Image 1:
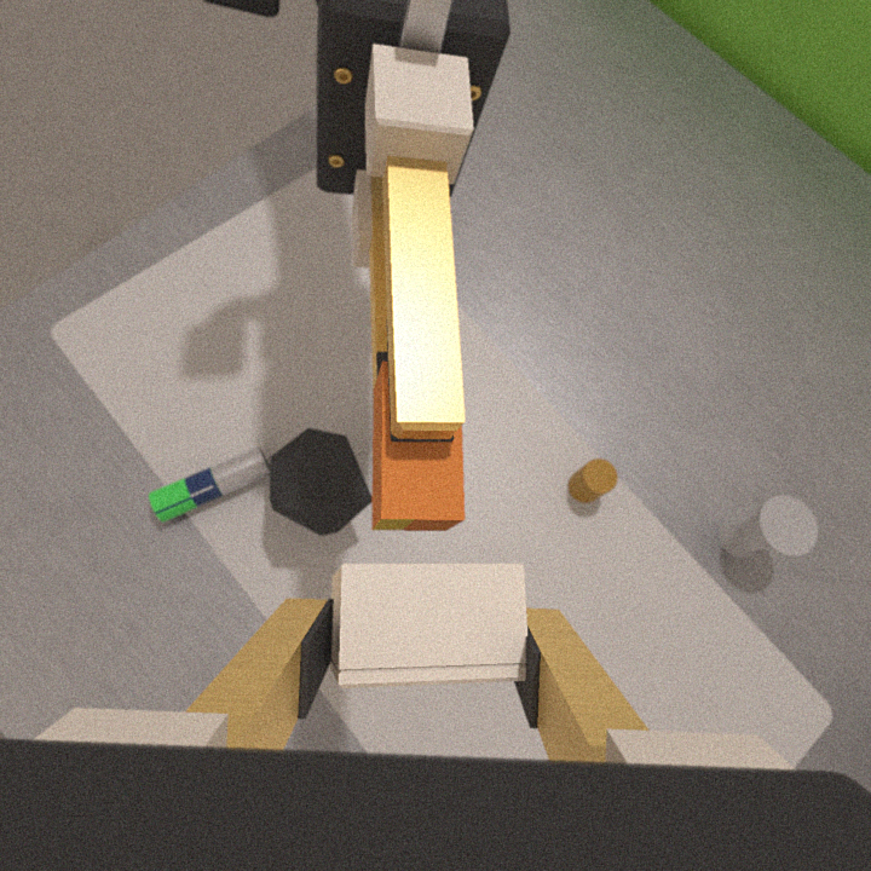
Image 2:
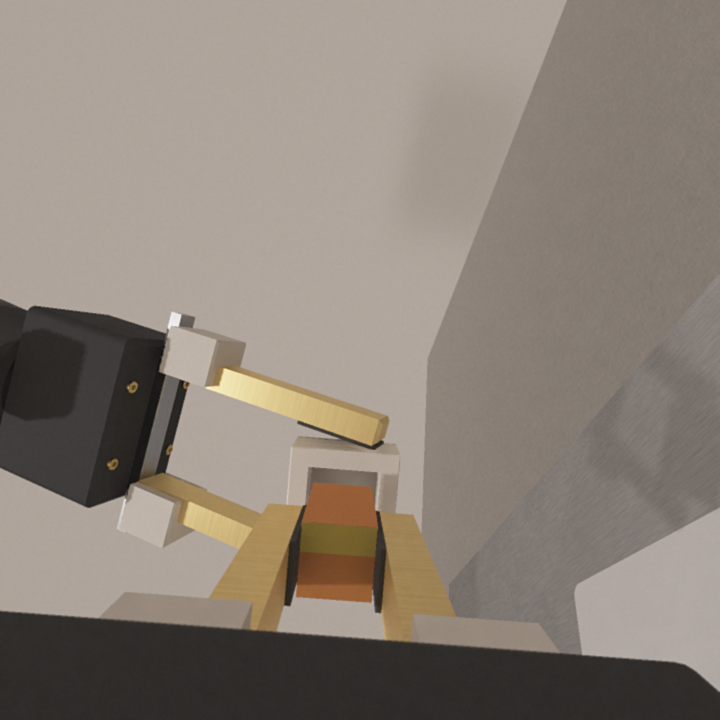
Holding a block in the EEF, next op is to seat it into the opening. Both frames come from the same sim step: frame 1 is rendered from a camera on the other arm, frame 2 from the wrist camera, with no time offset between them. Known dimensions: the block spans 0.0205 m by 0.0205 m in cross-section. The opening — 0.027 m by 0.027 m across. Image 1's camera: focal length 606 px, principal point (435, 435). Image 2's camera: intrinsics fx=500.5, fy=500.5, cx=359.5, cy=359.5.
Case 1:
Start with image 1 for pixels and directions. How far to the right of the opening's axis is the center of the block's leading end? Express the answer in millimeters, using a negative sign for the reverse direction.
-0.6
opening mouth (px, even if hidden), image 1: (418, 570)
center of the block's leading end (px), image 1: (416, 525)
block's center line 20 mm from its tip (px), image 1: (415, 450)
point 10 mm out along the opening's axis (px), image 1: (418, 530)
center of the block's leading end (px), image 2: (340, 513)
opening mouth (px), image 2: (341, 505)
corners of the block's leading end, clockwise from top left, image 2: (313, 482), (372, 487), (367, 545), (308, 540)
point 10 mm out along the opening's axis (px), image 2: (340, 514)
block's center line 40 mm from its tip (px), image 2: (336, 561)
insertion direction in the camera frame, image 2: [-0.01, -0.02, 1.00]
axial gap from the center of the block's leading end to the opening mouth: 11.1 mm
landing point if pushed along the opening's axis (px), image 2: (341, 504)
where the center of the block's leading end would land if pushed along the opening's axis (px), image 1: (416, 570)
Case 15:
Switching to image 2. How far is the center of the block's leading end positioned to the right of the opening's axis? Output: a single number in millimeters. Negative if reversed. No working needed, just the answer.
-0.1
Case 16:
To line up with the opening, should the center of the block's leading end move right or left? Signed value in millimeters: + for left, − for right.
-0.1
